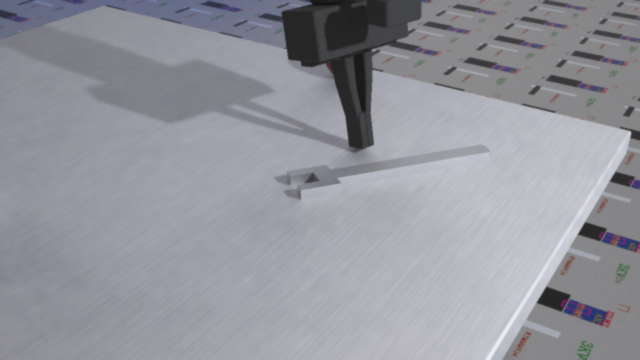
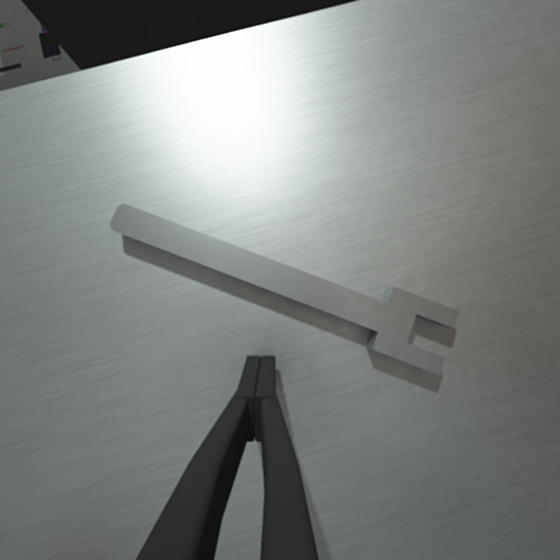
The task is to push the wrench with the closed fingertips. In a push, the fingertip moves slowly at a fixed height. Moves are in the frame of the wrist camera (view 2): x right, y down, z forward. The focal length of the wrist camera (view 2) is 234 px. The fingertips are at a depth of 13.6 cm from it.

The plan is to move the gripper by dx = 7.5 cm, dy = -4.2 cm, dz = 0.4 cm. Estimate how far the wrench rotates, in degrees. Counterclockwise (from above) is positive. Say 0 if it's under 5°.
15
